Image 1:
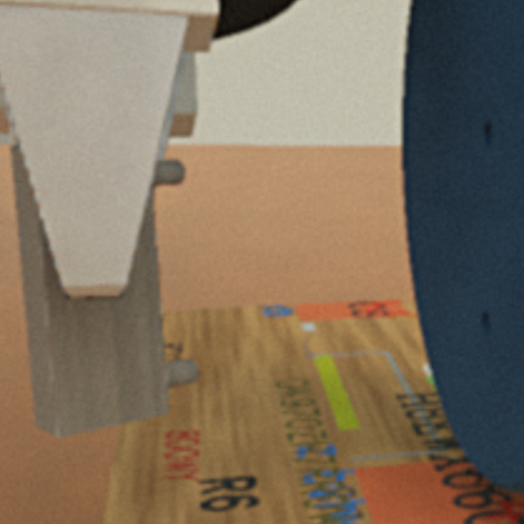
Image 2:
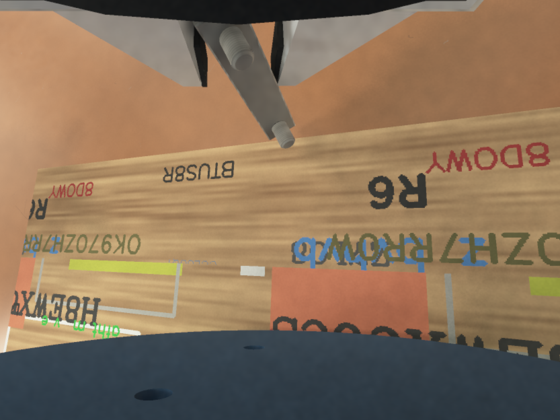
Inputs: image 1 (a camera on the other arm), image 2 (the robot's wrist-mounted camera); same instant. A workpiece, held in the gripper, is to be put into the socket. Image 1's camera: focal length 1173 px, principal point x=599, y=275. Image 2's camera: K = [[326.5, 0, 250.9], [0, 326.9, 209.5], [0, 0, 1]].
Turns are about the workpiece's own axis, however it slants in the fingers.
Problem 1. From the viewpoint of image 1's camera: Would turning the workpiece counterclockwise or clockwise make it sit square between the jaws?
Counterclockwise

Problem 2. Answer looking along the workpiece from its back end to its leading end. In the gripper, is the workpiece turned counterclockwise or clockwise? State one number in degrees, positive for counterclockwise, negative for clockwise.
-22

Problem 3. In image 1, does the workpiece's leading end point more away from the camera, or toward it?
Away
